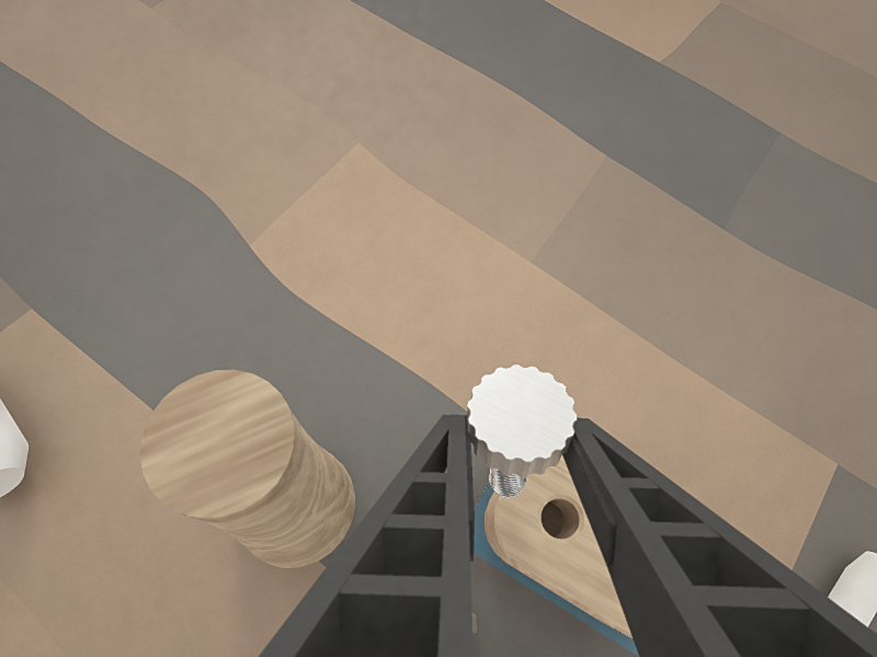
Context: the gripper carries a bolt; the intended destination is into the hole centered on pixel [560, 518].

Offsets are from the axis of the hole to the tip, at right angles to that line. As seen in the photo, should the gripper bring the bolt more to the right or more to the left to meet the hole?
It should bring it more to the right.
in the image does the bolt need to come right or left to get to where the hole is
right
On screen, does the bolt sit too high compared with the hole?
Yes
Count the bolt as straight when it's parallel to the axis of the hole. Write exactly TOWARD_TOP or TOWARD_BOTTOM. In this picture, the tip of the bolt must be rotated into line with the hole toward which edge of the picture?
TOWARD_TOP
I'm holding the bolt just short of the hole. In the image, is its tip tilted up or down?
Down
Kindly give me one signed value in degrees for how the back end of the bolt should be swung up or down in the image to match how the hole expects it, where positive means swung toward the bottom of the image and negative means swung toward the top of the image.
+17°
